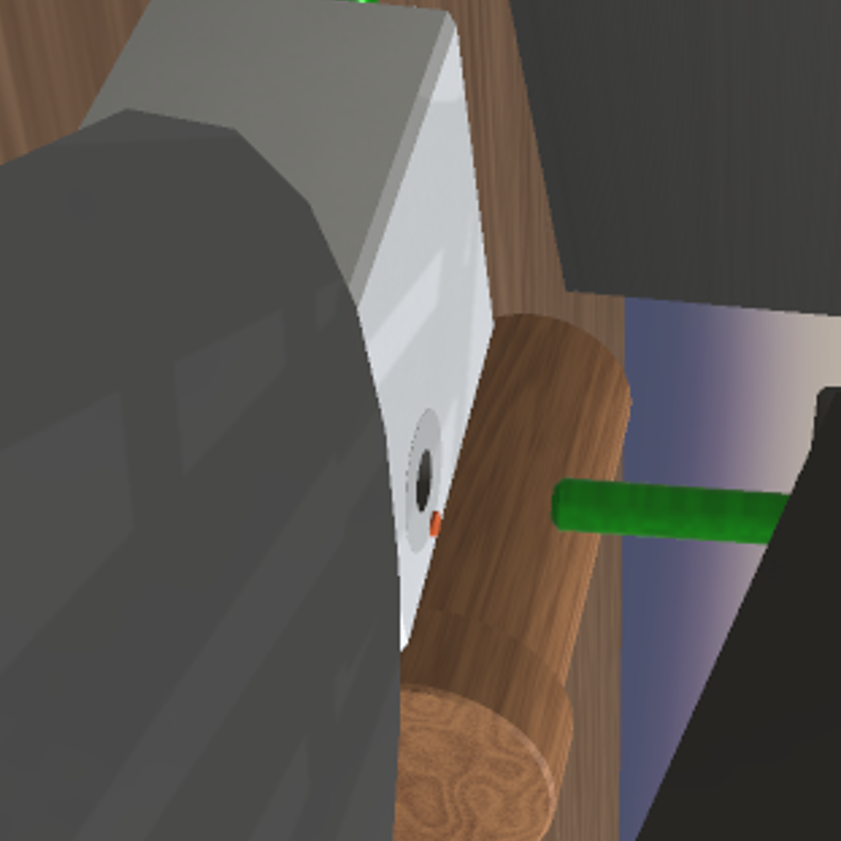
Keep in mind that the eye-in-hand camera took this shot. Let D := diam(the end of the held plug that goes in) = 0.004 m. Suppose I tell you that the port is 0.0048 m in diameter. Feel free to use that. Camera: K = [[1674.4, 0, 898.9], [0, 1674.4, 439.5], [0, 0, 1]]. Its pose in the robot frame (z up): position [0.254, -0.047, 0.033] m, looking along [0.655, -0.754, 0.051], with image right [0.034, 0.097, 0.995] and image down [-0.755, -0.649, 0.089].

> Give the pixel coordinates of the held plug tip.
[553, 503]

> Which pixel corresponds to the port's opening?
[423, 480]

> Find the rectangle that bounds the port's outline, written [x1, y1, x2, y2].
[415, 448, 431, 512]

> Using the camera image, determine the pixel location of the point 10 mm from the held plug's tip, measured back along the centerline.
[688, 512]

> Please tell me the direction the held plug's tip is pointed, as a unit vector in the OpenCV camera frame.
[-0.99, -0.07, -0.11]

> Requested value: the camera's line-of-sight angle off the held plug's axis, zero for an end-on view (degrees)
85

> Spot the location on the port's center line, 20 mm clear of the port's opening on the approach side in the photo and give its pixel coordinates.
[694, 504]

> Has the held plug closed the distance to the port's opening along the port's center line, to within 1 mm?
No

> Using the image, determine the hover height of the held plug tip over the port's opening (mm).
10

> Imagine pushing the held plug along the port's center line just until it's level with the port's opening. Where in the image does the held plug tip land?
[423, 492]

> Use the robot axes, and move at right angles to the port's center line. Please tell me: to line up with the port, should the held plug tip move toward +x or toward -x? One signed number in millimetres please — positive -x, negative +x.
0

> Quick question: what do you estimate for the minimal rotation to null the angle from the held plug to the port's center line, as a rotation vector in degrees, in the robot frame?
[-2, -3, 0]

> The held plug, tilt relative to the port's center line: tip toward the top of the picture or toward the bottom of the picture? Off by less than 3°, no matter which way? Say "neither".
neither

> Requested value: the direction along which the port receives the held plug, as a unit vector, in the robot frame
[0.00, 0.00, -1.00]
